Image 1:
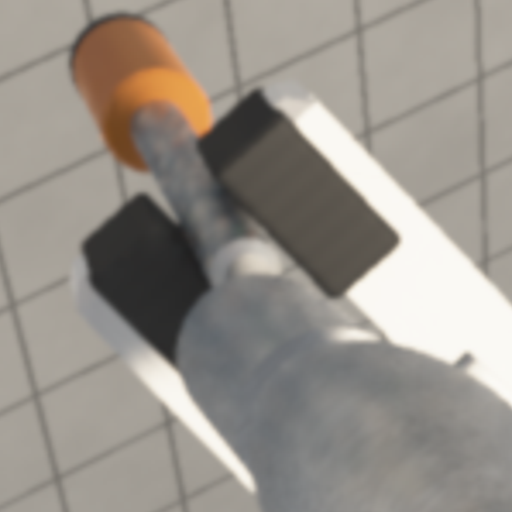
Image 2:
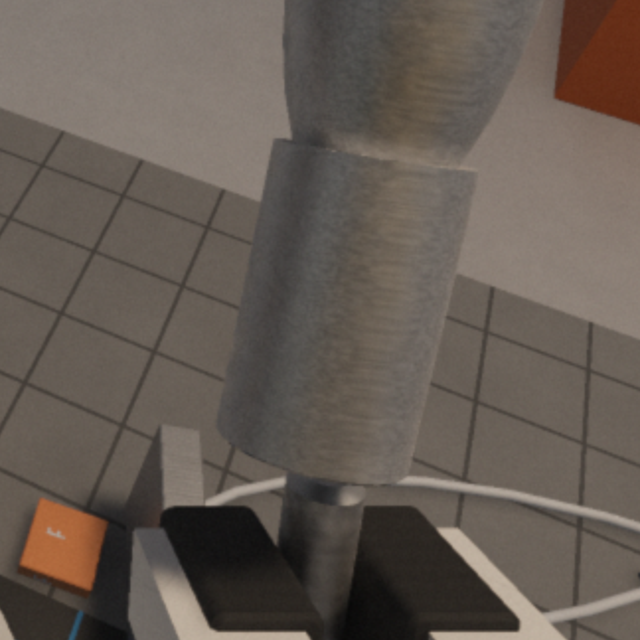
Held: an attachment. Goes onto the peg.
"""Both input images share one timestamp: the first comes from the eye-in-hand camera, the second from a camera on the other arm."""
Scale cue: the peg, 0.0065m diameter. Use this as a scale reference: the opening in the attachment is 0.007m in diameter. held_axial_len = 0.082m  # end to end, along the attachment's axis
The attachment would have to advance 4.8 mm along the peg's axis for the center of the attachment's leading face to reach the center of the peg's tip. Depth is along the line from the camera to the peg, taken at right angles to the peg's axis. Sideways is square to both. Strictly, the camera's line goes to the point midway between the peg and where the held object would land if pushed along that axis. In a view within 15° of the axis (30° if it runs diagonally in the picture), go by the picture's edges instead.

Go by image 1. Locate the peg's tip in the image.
[248, 276]
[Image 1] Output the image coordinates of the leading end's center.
[259, 355]
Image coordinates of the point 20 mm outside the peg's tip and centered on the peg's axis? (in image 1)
[305, 371]
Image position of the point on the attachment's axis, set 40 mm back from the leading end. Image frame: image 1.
[398, 485]
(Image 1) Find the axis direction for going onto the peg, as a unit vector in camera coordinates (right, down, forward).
[-0.01, -0.25, 0.97]
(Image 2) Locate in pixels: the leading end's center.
[308, 448]
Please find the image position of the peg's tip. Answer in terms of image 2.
[327, 473]
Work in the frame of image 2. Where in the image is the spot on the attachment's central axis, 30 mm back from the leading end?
[390, 76]
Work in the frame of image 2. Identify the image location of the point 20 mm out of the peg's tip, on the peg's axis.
[360, 253]
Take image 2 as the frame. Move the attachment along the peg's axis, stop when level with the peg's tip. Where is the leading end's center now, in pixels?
[301, 500]
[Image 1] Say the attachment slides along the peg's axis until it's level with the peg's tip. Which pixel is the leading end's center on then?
[247, 333]
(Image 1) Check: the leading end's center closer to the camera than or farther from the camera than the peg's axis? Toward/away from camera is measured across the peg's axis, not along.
farther
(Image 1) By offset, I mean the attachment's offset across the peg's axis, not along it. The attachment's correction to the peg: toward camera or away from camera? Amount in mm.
Toward camera, 5 mm.
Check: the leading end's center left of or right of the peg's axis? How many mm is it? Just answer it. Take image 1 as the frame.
left, 3 mm
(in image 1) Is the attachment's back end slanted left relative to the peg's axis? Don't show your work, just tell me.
no
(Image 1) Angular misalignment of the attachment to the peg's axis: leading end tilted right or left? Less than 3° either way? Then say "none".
left
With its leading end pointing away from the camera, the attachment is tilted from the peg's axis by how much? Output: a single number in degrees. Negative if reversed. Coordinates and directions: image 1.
+10
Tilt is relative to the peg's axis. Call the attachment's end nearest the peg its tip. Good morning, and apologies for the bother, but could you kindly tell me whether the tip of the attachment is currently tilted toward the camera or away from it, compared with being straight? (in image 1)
Away
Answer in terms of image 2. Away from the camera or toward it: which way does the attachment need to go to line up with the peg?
away
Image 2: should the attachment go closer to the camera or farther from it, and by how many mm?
farther from the camera, 5 mm
